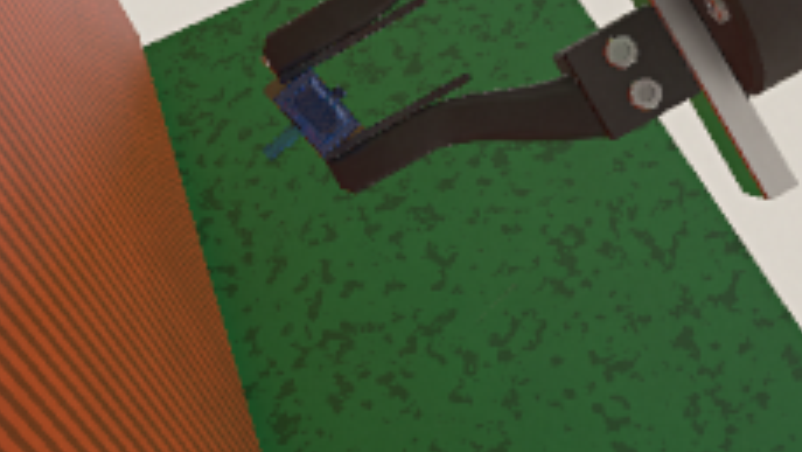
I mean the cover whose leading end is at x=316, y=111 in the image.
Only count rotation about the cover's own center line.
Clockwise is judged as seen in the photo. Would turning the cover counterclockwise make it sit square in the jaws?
no
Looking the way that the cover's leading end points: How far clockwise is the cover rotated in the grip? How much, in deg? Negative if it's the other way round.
11.8
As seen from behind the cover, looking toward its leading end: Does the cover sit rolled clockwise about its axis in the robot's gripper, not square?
yes
